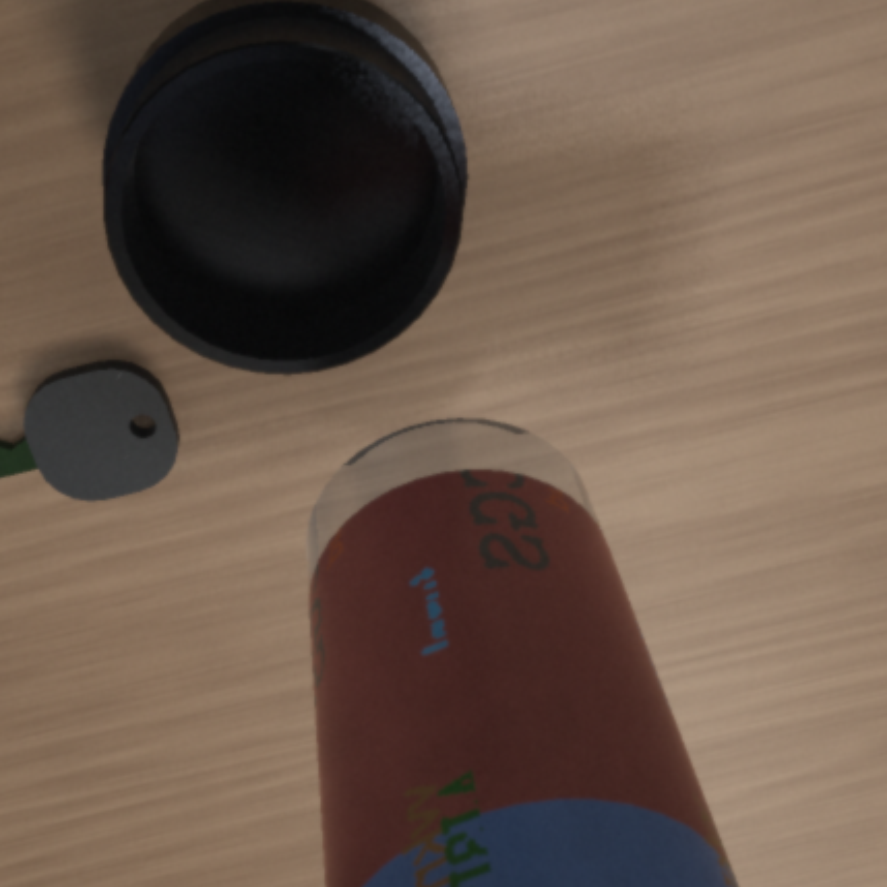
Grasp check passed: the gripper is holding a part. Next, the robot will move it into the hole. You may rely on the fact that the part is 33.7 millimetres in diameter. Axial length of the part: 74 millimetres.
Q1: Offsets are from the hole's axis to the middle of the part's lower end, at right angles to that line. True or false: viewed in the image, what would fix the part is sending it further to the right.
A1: False
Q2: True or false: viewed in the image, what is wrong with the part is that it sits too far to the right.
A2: True
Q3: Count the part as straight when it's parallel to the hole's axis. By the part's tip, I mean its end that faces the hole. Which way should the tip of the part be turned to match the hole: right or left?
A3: Right
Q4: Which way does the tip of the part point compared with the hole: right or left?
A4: Left
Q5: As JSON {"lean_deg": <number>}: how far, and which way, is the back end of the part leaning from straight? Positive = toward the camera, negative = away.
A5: {"lean_deg": -5}
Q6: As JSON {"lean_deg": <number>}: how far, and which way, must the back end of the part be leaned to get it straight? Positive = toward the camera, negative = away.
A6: {"lean_deg": 5}
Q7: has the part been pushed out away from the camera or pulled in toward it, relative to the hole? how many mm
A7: pushed out away from the camera, 34.5 mm
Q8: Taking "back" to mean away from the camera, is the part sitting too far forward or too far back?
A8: too far back
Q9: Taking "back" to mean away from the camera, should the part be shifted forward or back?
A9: forward
